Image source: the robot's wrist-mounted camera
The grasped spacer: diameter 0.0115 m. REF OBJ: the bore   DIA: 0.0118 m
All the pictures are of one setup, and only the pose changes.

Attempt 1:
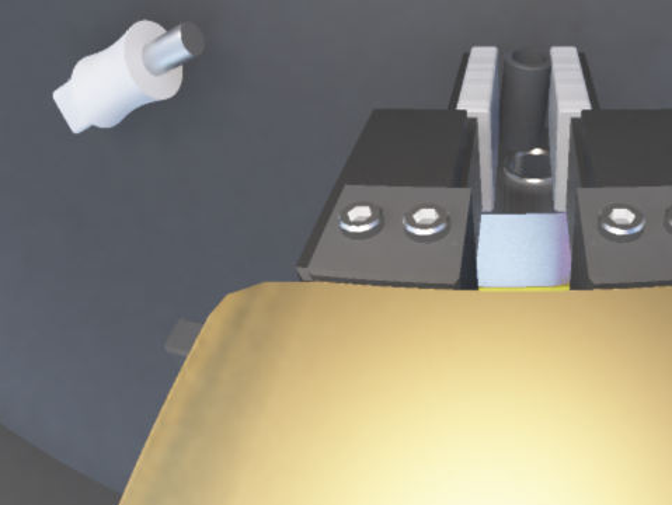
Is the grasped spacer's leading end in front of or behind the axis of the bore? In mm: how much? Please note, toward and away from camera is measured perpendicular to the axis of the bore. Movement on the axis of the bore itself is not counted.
in front, 0.3 mm
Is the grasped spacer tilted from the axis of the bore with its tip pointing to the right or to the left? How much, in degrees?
left, 6.0 degrees
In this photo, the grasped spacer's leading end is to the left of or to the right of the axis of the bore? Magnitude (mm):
left, 4.1 mm
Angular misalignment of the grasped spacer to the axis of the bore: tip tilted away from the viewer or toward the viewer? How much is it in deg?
away, 3.8 degrees
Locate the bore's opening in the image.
[535, 162]
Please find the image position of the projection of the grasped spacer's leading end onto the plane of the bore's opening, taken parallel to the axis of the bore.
[519, 163]

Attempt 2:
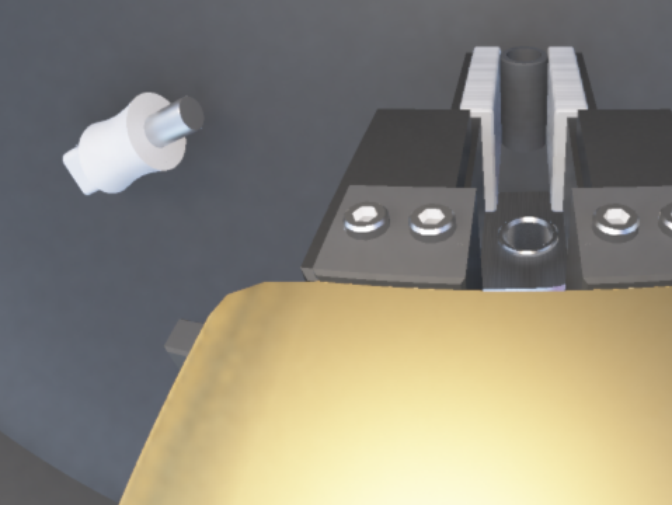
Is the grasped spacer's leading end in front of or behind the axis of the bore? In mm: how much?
behind, 6.5 mm
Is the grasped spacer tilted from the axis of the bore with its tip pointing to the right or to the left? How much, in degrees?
left, 2.0 degrees
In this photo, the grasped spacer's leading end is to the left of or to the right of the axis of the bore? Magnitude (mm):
0.0 mm
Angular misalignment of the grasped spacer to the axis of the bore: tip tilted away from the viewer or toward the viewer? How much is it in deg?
away, 1.1 degrees
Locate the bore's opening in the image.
[527, 232]
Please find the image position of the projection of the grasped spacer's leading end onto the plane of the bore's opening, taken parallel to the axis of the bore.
[527, 218]

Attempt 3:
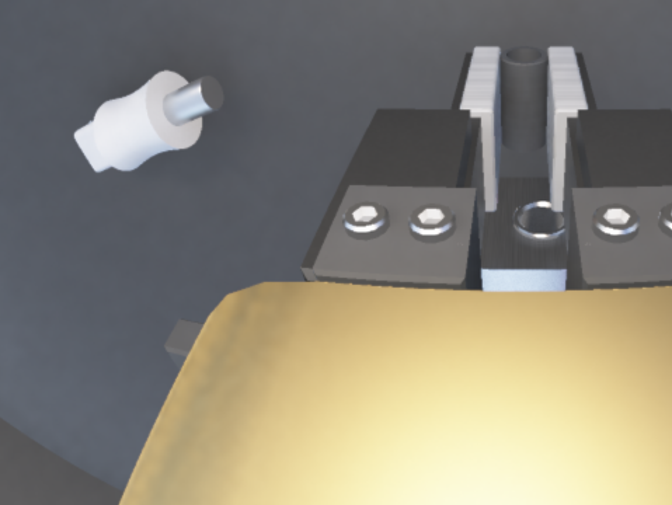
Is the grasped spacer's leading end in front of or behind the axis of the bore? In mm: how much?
behind, 0.1 mm
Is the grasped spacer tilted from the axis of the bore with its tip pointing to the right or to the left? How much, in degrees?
left, 0.1 degrees
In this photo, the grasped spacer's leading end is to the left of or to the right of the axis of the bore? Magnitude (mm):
left, 5.1 mm
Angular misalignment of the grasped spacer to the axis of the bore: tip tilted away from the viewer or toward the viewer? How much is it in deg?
0.0 degrees
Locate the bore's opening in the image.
[542, 216]
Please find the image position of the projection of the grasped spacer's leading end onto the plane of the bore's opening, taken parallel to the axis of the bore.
[523, 216]

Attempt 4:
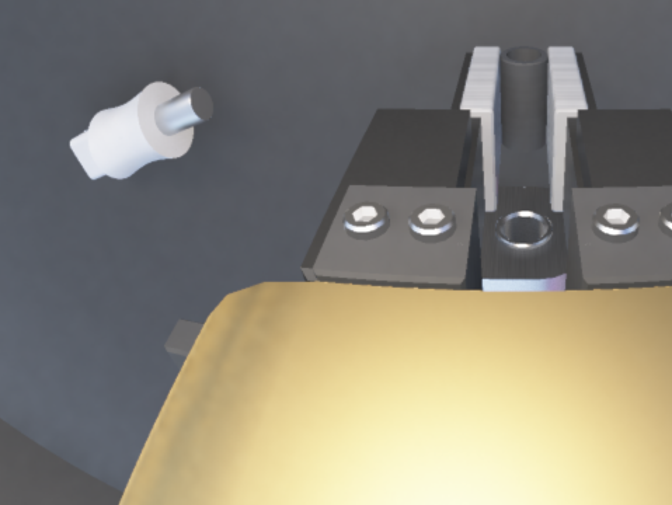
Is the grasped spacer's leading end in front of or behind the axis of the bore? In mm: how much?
0.0 mm
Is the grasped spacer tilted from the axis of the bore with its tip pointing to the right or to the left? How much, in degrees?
0.0 degrees
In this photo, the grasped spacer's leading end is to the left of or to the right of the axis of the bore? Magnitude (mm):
right, 0.1 mm
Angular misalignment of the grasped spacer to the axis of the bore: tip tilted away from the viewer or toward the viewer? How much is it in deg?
0.0 degrees
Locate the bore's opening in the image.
[523, 226]
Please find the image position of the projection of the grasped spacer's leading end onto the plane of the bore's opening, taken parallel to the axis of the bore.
[524, 226]

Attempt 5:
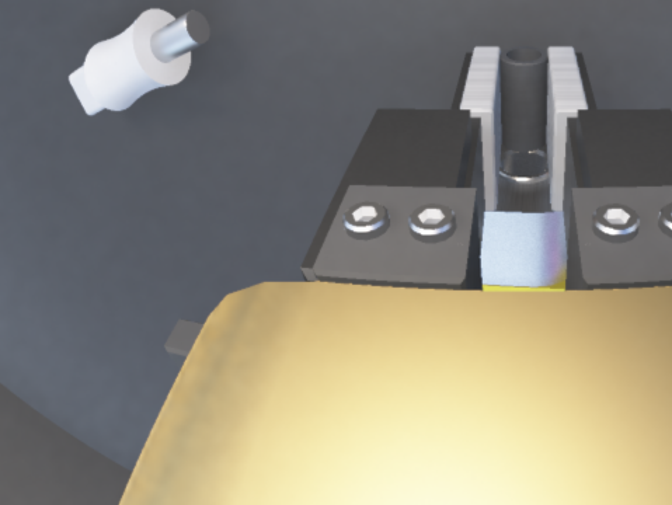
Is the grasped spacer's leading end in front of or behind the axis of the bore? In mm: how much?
0.0 mm
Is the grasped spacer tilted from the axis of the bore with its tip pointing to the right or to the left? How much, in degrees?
0.0 degrees
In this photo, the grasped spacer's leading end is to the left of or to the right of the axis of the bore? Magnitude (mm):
left, 0.1 mm
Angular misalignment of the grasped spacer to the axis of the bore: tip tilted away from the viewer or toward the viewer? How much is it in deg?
0.0 degrees
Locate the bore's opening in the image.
[524, 161]
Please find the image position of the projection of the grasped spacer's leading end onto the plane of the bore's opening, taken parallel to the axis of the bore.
[524, 161]

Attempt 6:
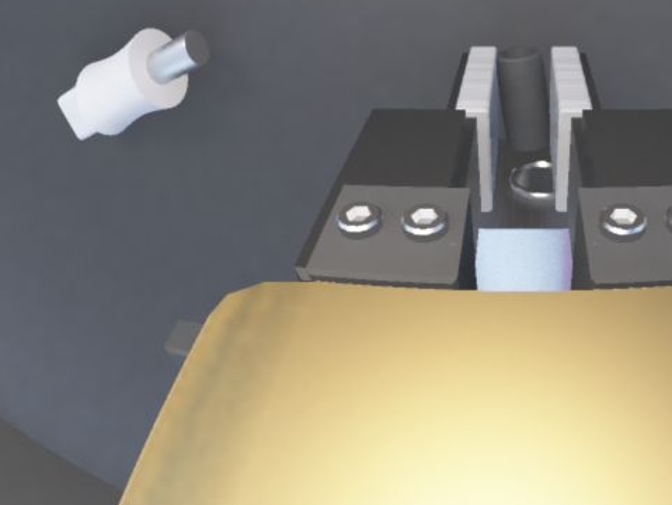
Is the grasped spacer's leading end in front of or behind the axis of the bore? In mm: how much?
behind, 0.5 mm
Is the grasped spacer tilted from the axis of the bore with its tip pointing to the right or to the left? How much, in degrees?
right, 7.0 degrees
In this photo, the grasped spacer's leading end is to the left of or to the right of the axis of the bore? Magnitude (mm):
left, 3.2 mm
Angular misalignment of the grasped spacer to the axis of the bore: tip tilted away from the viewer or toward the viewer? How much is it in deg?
toward, 4.8 degrees
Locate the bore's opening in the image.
[541, 176]
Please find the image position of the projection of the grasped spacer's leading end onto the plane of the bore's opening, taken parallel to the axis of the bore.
[529, 175]
